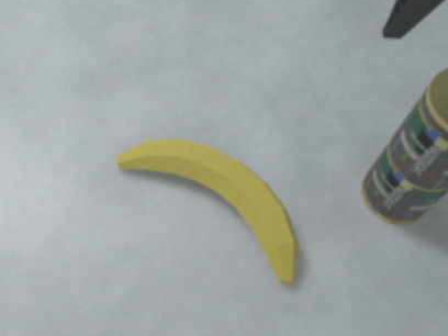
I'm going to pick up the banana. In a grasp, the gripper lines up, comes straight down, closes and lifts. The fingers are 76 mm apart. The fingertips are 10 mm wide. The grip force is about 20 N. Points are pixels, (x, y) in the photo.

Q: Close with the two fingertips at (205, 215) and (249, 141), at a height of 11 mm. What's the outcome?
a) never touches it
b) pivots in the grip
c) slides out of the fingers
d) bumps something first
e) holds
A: e
